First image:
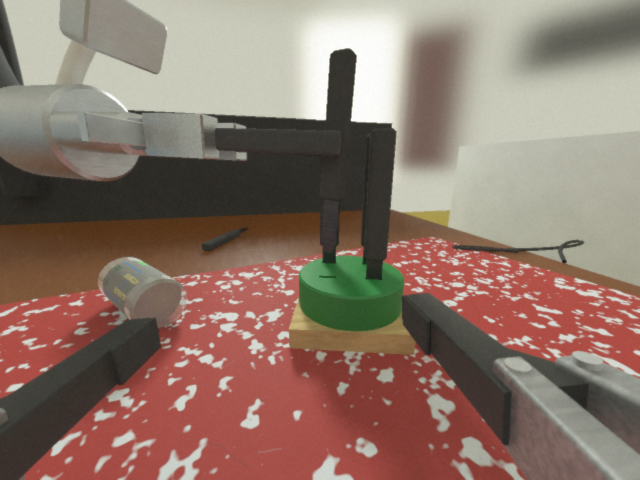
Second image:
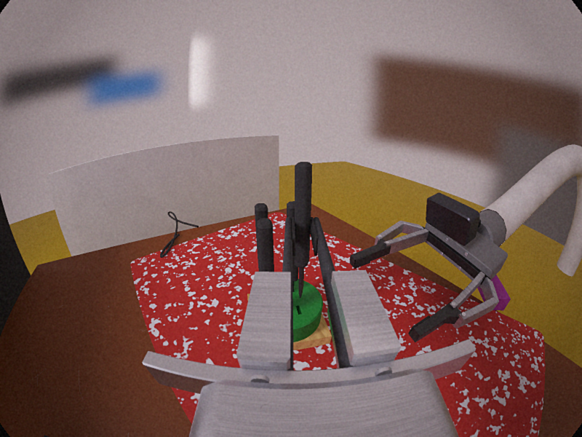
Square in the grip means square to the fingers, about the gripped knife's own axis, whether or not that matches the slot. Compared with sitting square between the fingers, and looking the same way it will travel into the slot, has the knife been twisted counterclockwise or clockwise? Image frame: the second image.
clockwise
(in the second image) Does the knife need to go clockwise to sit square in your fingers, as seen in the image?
No
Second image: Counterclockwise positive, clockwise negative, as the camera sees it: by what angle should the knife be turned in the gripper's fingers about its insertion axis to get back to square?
16°
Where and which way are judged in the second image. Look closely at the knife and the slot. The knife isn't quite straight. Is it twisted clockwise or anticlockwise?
clockwise
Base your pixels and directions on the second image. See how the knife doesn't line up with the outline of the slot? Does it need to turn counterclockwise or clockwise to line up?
counterclockwise
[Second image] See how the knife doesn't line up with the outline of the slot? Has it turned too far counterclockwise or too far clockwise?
clockwise
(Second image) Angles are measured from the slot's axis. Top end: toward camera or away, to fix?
toward
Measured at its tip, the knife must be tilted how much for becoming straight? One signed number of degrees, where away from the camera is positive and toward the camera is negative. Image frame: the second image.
+3°
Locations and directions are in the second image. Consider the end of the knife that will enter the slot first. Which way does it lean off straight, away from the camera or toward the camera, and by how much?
Toward the camera, 3°
